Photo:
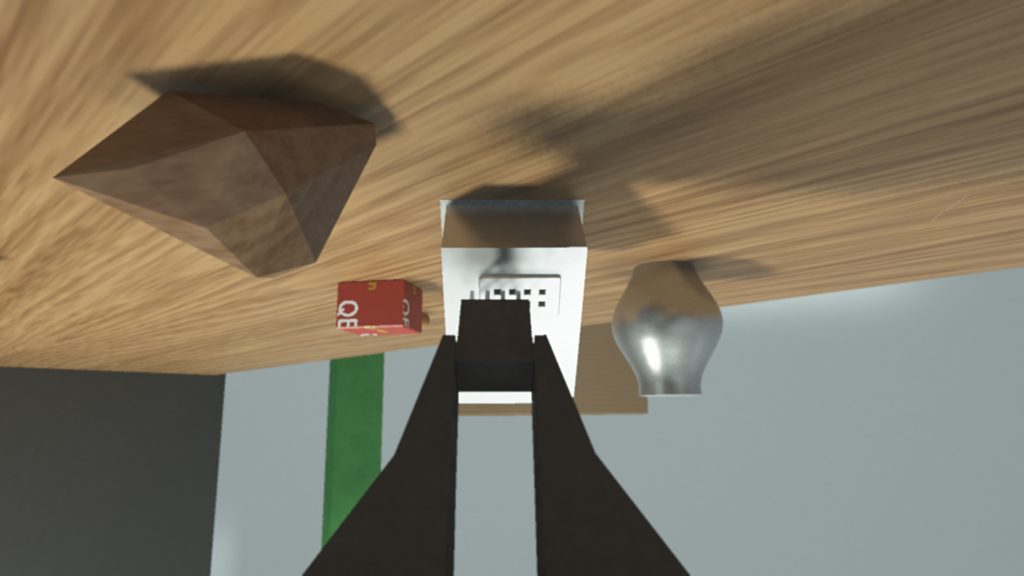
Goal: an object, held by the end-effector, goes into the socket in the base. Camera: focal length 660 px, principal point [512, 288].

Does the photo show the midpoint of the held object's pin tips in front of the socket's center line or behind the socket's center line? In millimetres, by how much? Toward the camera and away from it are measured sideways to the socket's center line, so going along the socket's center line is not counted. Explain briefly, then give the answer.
Tip at [495, 298], socket at [519, 298]
Gap along the axis ≈ 2.4 mm
Pushed straight in, it lands at [495, 292]
Its miss has a component of 6.1 px toward the viewer
Scale that way ≈ 3.44 px/mm
Offset = 6.1 / 3.44 = 1.8 mm
Answer: in front, 1.8 mm
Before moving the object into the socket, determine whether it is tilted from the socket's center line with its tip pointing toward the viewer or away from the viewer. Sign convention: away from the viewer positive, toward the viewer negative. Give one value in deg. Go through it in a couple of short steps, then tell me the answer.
Tip at [495, 298]
20 mm back along its center line: [495, 348]
If it were straight, that would be at [495, 357]
The difference has a component of 8.1 px toward the viewer
At about 3.69 px/mm, that's 8.1 / 3.69 = 2.2 mm
Its rear end leans asin(2.2 / 20) = 6° that way, so its tip points away from the viewer
Answer: 6
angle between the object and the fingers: 25°
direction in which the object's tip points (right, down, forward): [-0.02, -0.49, 0.87]
